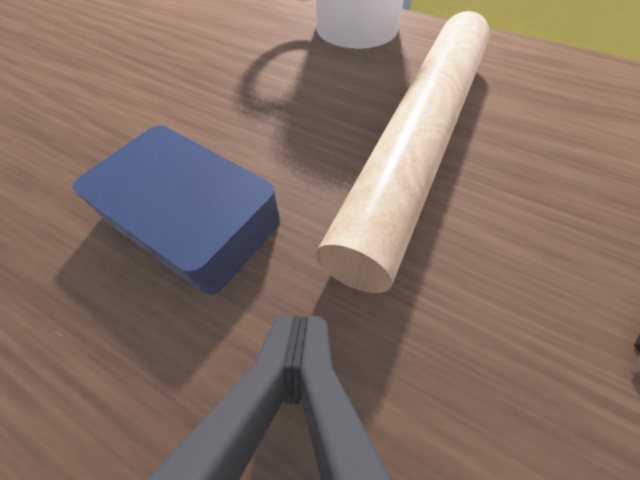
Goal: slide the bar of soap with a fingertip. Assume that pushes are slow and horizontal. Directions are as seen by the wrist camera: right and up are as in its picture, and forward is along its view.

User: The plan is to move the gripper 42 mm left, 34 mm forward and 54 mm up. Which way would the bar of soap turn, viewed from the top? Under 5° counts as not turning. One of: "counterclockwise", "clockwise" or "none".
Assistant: counterclockwise

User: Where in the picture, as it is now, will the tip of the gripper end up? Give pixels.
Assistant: (221, 203)

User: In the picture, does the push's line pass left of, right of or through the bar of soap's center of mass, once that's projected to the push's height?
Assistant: Right of it

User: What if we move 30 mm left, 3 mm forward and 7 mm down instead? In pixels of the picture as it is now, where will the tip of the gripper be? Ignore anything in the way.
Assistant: (226, 345)

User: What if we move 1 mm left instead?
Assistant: (297, 331)

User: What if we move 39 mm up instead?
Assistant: (301, 232)

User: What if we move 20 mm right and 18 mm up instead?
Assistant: (352, 285)
